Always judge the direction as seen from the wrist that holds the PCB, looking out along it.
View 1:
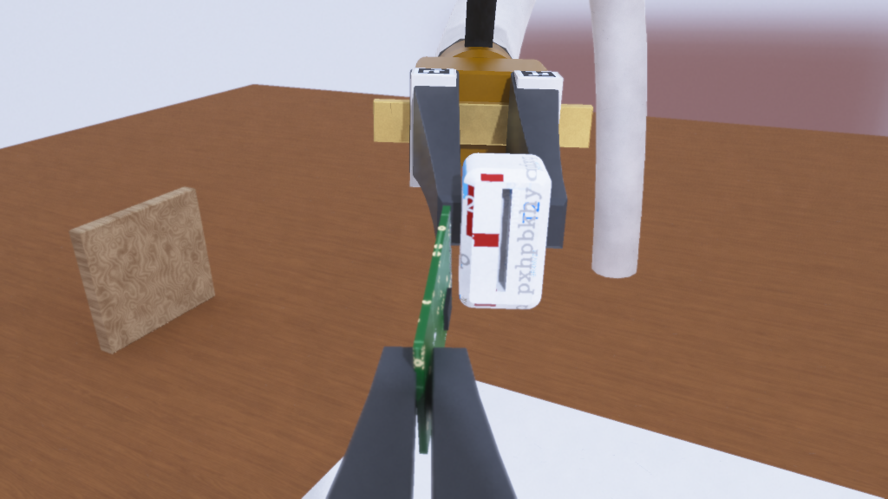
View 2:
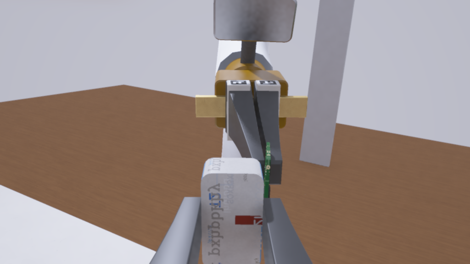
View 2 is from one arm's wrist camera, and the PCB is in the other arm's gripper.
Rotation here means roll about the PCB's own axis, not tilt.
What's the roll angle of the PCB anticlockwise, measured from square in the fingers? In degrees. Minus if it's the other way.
3
